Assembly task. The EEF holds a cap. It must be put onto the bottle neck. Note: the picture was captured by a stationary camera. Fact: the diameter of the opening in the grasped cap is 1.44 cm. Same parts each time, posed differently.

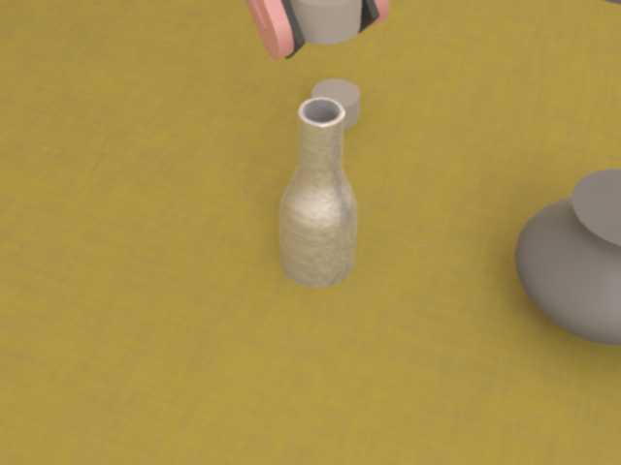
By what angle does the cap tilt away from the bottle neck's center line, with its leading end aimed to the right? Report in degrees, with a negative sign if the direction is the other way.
0
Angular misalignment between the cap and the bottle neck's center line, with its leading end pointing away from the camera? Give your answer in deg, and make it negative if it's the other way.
0
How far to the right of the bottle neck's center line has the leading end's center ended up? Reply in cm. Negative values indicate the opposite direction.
0.0
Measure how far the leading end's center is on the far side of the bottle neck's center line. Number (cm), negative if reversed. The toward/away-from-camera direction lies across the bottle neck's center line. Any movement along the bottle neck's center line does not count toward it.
0.0
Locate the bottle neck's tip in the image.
(321, 110)
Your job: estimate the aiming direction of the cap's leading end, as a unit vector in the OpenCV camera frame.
[-0.02, 0.70, 0.71]

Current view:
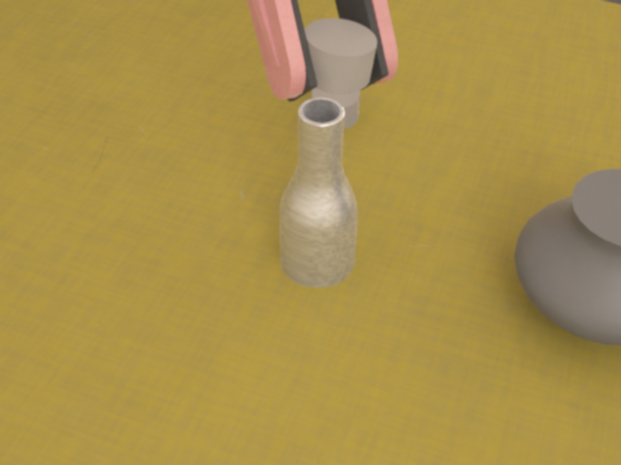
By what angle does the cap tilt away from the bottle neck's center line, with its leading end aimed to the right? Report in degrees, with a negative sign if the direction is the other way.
-6
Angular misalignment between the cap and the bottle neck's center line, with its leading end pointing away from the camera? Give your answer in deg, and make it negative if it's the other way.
-4
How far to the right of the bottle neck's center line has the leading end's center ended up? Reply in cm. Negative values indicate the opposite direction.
0.3
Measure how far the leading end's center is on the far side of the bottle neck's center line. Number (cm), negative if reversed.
-0.7
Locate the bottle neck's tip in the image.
(321, 110)
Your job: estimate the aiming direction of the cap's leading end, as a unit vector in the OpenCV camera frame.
[-0.13, 0.74, 0.66]

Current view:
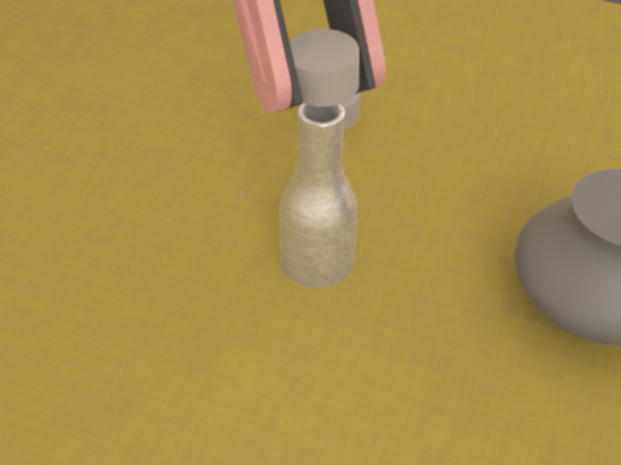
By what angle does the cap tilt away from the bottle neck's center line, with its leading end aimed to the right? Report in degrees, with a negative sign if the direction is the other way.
3
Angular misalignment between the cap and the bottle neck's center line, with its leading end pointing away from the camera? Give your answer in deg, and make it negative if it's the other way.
2
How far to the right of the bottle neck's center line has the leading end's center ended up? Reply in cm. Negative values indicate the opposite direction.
0.0
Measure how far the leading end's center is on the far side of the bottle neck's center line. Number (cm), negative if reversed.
-0.7
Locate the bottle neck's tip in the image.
(321, 110)
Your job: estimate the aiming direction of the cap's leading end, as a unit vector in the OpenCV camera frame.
[0.04, 0.68, 0.73]

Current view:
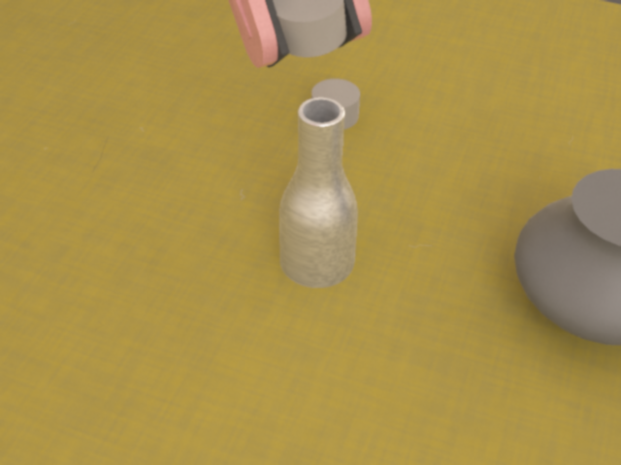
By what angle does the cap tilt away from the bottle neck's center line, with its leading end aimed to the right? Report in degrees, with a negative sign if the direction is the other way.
6
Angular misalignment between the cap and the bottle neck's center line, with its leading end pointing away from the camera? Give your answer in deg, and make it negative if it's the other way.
3
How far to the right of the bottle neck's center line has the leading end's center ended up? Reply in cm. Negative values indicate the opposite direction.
-0.3
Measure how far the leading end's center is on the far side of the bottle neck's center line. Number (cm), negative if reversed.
0.3
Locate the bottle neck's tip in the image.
(321, 110)
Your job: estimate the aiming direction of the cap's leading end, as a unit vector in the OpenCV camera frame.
[0.09, 0.66, 0.74]

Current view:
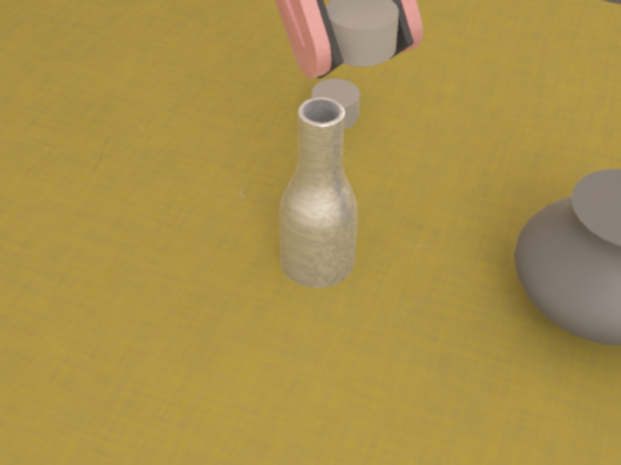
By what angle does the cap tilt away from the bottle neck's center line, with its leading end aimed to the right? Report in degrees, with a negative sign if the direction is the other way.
1
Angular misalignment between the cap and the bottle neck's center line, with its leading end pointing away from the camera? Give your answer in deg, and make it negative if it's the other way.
-1
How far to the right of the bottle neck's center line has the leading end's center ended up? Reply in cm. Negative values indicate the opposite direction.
1.0
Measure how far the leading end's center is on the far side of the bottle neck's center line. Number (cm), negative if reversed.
0.1
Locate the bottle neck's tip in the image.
(321, 110)
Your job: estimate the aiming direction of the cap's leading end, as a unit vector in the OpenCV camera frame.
[0.00, 0.72, 0.70]
